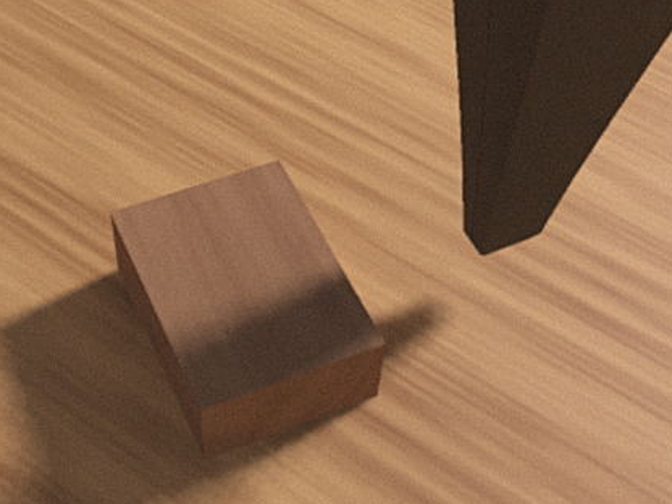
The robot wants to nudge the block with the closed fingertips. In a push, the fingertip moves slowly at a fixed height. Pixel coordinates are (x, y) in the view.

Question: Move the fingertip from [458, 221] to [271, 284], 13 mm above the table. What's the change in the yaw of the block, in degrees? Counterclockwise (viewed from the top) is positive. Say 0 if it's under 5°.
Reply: 0

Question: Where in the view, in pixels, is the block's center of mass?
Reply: [243, 303]

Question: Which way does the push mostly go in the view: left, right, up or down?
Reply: left
